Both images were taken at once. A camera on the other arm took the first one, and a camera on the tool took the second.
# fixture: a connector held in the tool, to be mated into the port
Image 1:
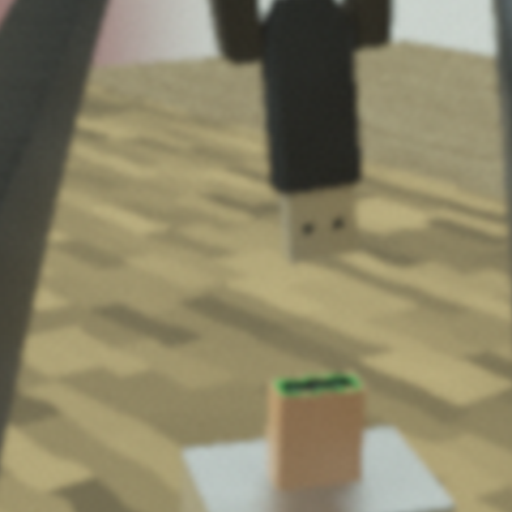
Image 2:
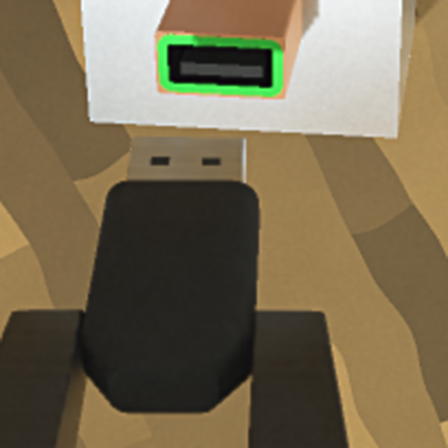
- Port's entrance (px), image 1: (317, 384)
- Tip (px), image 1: (322, 255)
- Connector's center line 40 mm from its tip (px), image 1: (304, 18)
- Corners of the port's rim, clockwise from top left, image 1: (278, 382), (348, 376), (356, 386), (285, 393)
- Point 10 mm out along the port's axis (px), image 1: (319, 327)
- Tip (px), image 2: (189, 155)
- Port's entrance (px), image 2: (220, 65)
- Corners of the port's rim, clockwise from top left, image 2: (166, 43), (273, 48), (273, 88), (168, 82)
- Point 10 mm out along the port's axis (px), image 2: (207, 103)
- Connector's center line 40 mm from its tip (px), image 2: (166, 364)
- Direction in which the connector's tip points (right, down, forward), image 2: [0.00, -0.60, 0.80]
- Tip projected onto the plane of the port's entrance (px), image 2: (220, 66)
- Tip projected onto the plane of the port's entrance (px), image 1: (317, 384)

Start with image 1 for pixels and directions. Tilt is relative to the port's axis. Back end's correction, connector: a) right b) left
a

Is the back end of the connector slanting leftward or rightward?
It slants leftward.

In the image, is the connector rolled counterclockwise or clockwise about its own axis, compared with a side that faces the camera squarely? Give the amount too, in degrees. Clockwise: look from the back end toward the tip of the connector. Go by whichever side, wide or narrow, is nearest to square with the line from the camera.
Can't tell exactly from this view: somewhere between 2° clockwise and 26° counterclockwise. A closer look or another angle would help.

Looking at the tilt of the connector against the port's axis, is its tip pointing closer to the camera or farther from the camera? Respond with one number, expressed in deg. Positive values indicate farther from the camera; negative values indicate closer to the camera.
2

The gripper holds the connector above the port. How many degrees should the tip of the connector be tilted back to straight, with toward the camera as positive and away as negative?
+2°

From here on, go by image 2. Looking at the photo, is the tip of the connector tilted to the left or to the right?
To the left.

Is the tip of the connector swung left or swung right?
It's swung left.
